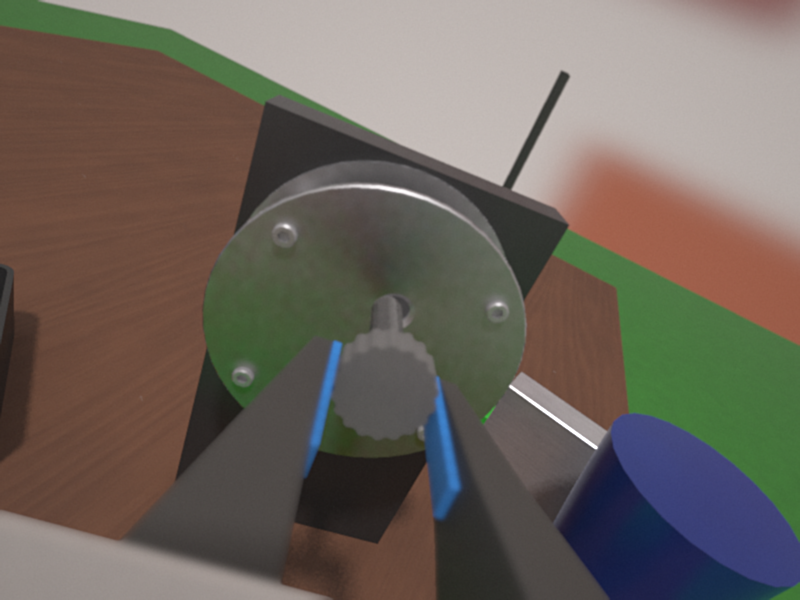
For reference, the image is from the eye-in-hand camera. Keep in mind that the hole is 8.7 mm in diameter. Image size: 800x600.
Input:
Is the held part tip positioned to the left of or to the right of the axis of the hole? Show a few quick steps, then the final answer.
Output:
Tip at (386, 310), hole at (394, 311)
Gap along the axis ≈ 8.3 mm
Pushed straight in, it lands at (387, 294)
Its miss has a component of 7.7 px to the left
Scale that way ≈ 3.61 px/mm
Offset = 7.7 / 3.61 = 2.1 mm
Answer: Left
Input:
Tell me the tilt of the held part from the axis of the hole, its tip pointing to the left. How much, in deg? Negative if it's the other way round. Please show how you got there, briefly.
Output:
Tip at (386, 310)
30 mm back along its center line: (385, 363)
If it were straight, that would be at (381, 384)
The difference has a component of 3.3 px to the right
At about 4.94 px/mm, that's 3.3 / 4.94 = 0.7 mm
Its back end leans asin(0.7 / 30) = 1° that way, so its tip points to the left
Answer: 1
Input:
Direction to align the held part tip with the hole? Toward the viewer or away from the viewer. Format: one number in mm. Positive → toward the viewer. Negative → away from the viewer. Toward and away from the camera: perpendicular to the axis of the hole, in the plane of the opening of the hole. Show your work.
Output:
Tip at (386, 310), hole at (394, 311)
Gap along the axis ≈ 8.3 mm
Pushed straight in, it lands at (387, 294)
Its miss has a component of 16.7 px toward the viewer
Scale that way ≈ 3.14 px/mm
Offset = 16.7 / 3.14 = 5.3 mm
Answer: -5.3
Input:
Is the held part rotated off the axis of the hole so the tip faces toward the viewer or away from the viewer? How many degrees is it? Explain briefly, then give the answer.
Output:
If it were straight, the held part would be seen about 30° from end-on
It's seen about 21° from end-on
Its back end leans 30 - 21 = 9° toward the viewer, so its tip points away from the viewer
Answer: Away, 9 degrees
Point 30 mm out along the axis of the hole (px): (391, 379)
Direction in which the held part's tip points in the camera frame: [-0.02, -0.34, 0.94]
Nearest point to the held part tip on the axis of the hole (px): (393, 327)
